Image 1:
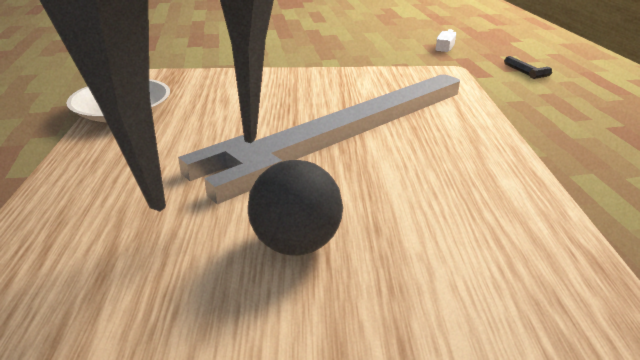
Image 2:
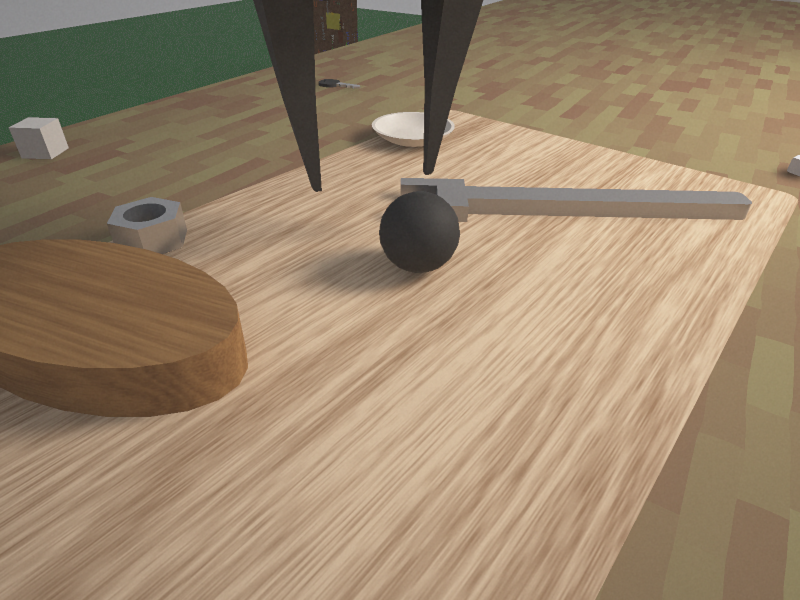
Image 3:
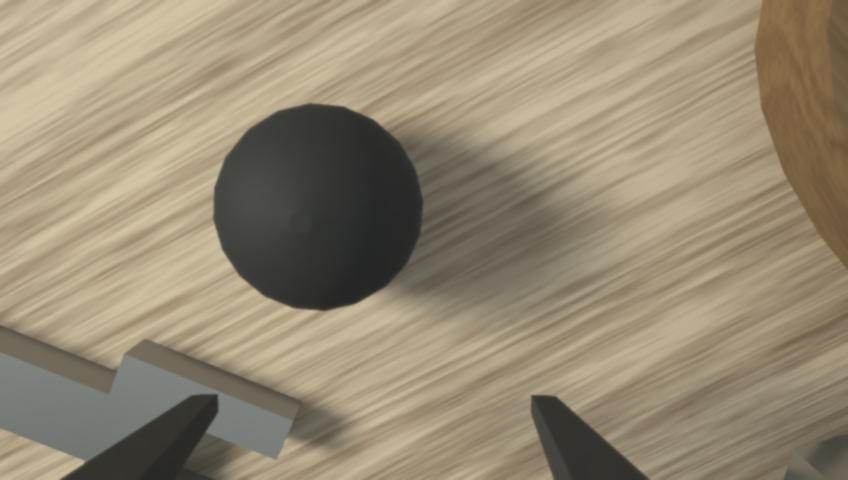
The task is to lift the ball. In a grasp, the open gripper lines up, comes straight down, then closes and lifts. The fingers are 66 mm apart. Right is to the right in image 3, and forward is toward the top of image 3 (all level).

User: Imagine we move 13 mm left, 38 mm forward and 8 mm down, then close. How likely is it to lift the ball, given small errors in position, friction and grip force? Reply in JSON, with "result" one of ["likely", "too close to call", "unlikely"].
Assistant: {"result": "too close to call"}
